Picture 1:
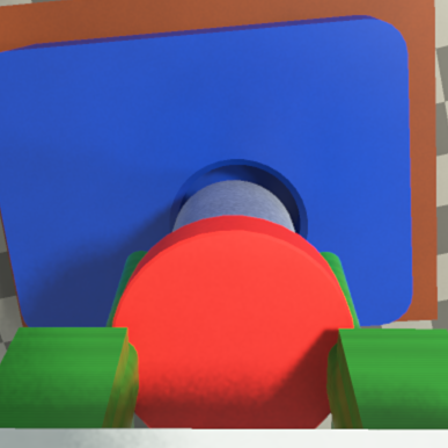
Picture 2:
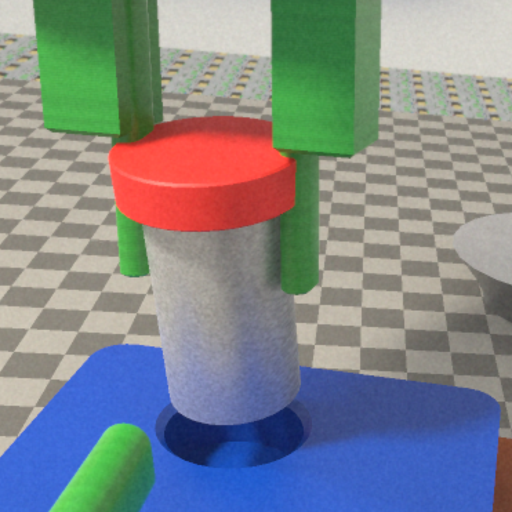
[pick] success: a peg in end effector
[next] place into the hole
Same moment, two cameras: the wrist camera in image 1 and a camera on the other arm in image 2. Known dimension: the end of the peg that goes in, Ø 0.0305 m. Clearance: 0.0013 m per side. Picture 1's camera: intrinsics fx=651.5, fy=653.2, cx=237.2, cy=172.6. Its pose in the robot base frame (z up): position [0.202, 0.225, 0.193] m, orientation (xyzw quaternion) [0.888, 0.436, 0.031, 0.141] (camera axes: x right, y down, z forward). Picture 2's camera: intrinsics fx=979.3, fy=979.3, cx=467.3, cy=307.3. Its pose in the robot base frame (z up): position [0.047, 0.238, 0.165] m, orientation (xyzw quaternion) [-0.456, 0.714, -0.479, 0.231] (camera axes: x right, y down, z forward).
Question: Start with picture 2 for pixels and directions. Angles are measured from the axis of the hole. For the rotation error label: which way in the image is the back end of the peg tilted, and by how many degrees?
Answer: Left, 6°
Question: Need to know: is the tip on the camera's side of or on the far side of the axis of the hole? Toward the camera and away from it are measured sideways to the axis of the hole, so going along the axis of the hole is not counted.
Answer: Camera's side
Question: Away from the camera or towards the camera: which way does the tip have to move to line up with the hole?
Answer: Away
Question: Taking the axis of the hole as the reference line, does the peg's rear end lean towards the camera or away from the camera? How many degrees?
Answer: Towards, 3 degrees
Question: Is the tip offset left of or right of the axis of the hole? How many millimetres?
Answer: Right, 0.2 mm
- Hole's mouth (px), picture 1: (238, 226)
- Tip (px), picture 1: (233, 239)
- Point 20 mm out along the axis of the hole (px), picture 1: (232, 256)
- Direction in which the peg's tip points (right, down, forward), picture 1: [0.00, -0.19, 0.98]
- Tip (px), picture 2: (236, 386)
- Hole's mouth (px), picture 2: (235, 423)
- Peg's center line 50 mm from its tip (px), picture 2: (213, 192)
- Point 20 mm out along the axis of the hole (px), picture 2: (235, 351)
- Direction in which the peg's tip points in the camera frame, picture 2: [-0.02, 0.86, 0.50]
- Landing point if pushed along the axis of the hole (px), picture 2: (235, 424)
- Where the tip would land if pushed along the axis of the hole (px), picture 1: (236, 224)
